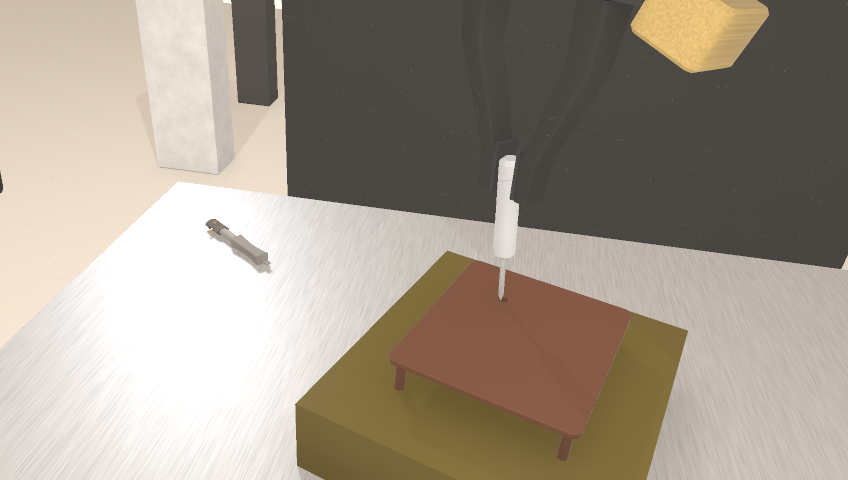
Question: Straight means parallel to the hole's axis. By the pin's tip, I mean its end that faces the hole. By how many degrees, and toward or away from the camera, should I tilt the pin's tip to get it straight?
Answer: 2.5 degrees, toward the camera.
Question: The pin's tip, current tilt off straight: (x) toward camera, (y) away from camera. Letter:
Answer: y
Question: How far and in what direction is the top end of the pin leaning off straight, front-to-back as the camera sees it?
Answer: 2.5° toward the camera
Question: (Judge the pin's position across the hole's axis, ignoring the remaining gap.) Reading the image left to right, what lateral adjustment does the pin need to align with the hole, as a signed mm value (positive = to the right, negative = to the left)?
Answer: +1 mm
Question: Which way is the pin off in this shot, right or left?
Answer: It's off to the left.
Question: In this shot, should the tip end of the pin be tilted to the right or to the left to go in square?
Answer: It should be tilted to the left.
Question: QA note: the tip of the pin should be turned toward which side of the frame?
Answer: Left
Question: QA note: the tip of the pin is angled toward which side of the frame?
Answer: Right
